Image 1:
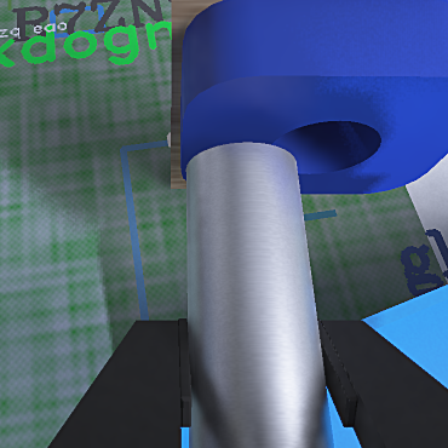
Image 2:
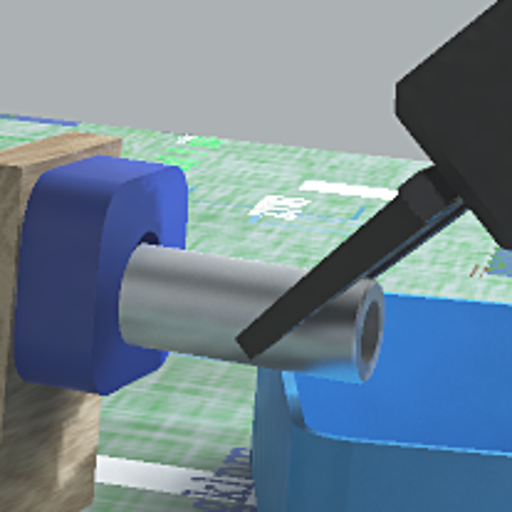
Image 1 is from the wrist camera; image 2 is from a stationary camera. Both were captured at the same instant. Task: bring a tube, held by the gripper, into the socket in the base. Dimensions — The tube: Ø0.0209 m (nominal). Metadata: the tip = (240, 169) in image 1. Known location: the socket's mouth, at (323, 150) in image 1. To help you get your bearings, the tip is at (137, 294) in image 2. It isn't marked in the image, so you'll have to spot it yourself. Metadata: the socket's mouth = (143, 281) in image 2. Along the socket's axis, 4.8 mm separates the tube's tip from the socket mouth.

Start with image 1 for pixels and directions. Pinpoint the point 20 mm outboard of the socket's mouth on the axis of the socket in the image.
(339, 248)
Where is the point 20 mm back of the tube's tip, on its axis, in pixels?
(247, 273)
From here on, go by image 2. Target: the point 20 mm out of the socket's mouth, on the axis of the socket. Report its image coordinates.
(233, 295)
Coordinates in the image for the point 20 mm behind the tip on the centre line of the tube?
(229, 309)
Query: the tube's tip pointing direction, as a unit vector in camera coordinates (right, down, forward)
[-0.90, -0.10, 0.42]
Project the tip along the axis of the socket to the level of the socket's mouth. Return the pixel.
(115, 290)
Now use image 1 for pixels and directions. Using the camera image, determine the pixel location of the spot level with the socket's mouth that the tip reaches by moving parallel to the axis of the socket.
(239, 148)
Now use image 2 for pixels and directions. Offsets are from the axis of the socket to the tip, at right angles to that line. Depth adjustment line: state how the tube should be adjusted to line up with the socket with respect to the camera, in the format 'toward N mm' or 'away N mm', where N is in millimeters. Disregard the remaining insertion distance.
away 16 mm
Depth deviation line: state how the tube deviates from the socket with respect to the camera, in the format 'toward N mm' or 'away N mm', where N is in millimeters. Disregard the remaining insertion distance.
toward 16 mm
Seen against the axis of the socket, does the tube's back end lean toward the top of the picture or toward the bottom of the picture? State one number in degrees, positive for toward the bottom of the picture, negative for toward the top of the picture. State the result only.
0
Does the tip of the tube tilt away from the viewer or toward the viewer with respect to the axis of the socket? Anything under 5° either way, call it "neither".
neither
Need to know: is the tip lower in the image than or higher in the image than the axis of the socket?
Lower
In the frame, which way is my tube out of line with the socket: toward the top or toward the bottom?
bottom
